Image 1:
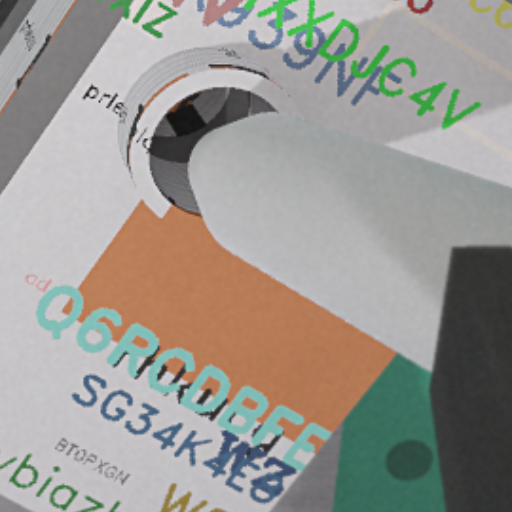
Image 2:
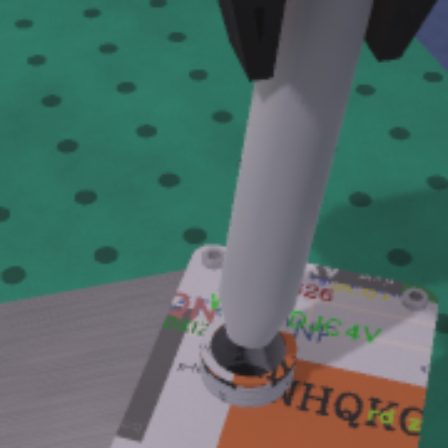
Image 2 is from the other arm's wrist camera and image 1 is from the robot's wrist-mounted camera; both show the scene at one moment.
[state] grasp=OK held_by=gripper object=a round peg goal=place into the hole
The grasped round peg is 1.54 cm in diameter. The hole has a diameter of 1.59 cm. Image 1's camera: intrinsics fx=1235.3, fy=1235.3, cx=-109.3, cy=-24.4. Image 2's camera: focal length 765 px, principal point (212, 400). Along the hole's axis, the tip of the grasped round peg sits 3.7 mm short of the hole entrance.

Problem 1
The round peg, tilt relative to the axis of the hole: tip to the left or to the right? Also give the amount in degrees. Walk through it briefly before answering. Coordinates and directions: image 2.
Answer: Tip at (249, 334)
50 mm back along its center line: (303, 83)
If it were straight, that would be at (264, 116)
The difference has a component of 36.9 px to the right
At about 6.44 px/mm, that's 36.9 / 6.44 = 5.7 mm
Its back end leans asin(5.7 / 50) = 7° that way, so its tip points to the left
=> 7° left
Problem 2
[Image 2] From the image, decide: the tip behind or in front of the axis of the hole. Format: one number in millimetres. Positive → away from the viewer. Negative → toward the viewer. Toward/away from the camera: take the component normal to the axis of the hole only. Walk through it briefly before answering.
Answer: Image 2: tip at (249, 334), hole at (248, 346)
Image 1: tip at (227, 167), hole at (219, 153)
Let g be the gap along the axis, d the offset away from image 2's camera, and s the offset to the right in image 2
s ≈ -0.1 mm
In image 2 it looks 2.3 mm out along the axis: 0.64 g + 0.77 d = 2.3
In image 1 it looks 1.7 mm out along the axis: 0.45 g - 0.52 d + 0.73 s = 1.7
Solving: g = 3.8 mm, d = -0.1 mm
=> -0.1
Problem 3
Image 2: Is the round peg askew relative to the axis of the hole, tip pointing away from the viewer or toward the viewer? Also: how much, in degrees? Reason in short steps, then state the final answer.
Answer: If it were straight, the round peg would be seen about 41° from end-on
It's seen about 56° from end-on
Its back end leans 56 - 41 = 15° away from the viewer, so its tip points toward the viewer
=> 15° toward
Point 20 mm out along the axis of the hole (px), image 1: (272, 235)
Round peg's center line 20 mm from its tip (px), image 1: (325, 212)
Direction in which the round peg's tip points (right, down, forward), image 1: [-0.19, -0.06, 0.98]
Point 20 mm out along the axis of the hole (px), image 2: (253, 276)
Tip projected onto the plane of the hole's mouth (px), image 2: (248, 346)
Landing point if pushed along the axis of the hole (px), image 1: (218, 154)
